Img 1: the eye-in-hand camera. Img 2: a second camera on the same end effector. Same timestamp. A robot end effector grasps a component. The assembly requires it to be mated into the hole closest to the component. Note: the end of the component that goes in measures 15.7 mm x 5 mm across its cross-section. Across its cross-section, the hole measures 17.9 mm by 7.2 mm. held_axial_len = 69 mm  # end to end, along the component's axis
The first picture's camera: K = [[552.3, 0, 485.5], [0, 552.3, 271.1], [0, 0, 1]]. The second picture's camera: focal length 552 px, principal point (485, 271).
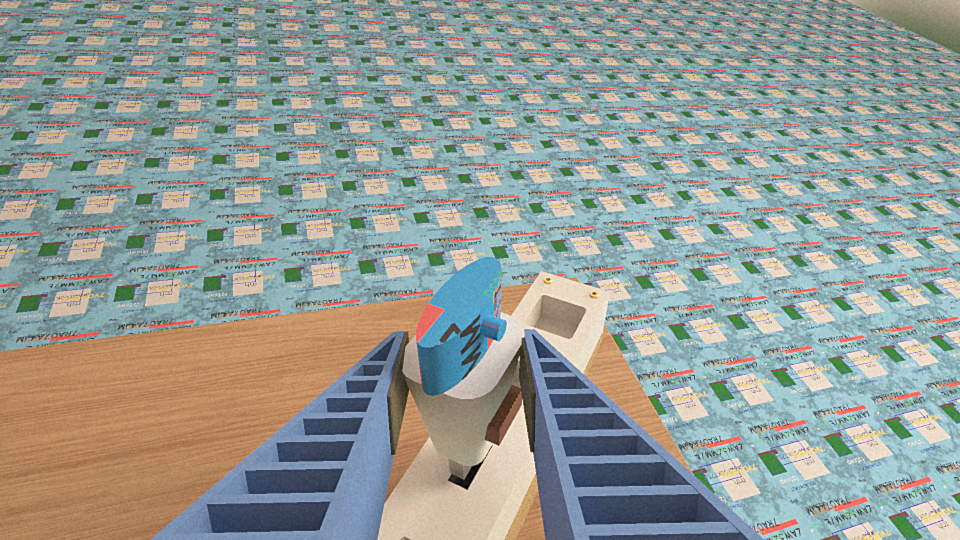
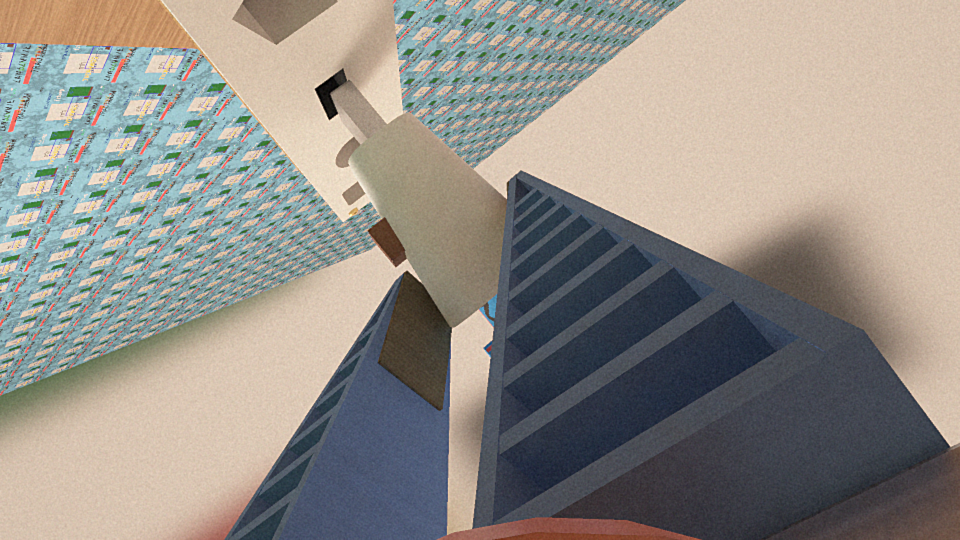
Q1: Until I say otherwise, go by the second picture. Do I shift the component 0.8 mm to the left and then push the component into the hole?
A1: Yes. It's already straight, so go ahead.

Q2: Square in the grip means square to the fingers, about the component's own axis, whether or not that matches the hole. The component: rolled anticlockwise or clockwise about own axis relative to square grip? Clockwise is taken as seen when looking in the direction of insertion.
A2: Clockwise

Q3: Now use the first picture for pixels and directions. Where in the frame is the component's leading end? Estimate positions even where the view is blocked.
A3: (468, 457)

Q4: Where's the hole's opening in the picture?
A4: (470, 462)

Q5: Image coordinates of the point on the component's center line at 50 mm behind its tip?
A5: (463, 351)

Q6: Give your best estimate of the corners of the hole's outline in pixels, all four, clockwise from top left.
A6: (473, 436), (493, 445), (467, 490), (447, 480)

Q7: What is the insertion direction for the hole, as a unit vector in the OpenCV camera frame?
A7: [0.00, 0.78, 0.63]

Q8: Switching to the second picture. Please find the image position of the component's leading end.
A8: (344, 100)

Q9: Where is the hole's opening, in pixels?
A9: (335, 96)

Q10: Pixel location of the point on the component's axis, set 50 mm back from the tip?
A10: (493, 279)

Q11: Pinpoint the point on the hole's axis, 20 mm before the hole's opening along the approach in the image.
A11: (395, 168)

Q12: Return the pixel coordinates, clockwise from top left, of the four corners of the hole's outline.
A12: (314, 88), (343, 67), (353, 102), (329, 120)

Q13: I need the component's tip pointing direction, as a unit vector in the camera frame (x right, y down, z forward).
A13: [-0.64, -0.77, -0.01]

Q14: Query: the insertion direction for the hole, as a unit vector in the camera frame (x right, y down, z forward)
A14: [-0.64, -0.77, -0.01]

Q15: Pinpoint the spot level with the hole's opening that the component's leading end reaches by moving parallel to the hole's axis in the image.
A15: (339, 94)

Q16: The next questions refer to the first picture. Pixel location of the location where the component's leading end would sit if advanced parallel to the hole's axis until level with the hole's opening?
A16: (468, 460)
